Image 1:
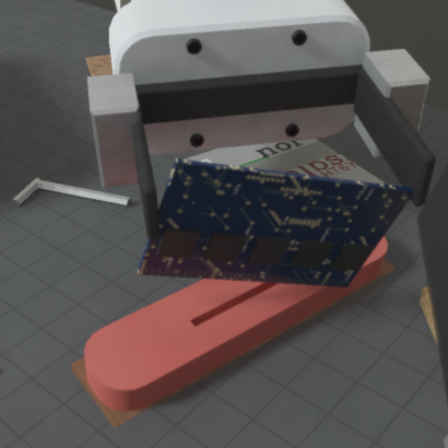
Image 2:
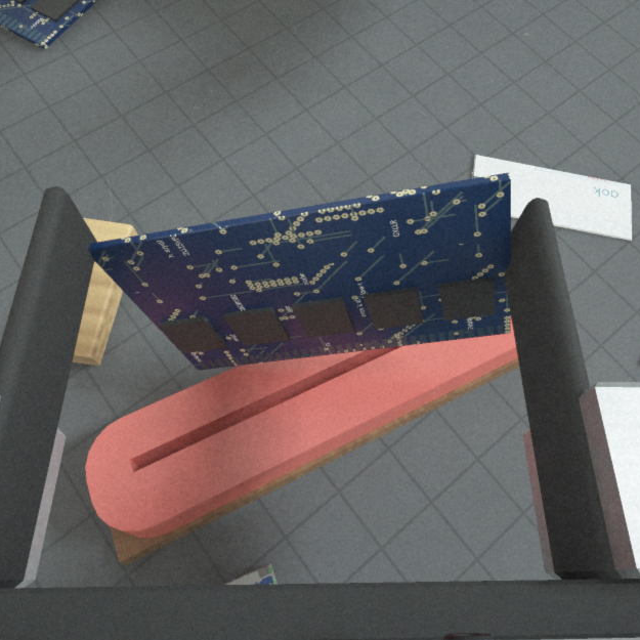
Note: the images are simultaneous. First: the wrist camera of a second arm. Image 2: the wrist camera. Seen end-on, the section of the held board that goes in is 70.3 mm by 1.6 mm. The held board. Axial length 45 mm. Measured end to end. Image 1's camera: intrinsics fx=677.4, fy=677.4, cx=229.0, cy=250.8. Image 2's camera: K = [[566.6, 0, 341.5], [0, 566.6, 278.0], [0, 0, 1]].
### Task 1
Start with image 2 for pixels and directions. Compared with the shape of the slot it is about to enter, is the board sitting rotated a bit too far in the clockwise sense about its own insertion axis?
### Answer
Yes
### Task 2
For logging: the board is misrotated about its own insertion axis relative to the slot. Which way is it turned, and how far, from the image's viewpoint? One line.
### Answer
clockwise 25 degrees
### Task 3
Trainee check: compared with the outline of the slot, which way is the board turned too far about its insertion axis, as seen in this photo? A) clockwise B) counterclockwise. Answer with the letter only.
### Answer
A
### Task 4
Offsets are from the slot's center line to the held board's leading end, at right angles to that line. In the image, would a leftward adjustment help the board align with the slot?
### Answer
Yes
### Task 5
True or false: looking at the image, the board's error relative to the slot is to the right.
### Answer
True
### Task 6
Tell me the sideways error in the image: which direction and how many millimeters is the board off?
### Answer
Right, 14.4 mm
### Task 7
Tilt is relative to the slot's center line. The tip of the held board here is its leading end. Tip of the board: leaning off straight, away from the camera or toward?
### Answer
Toward
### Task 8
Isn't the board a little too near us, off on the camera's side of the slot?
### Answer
No
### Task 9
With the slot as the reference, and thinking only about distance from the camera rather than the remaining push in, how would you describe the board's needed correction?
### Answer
Closer to the camera
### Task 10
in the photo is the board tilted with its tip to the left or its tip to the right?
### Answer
right
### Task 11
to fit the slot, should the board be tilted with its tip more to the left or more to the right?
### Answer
left
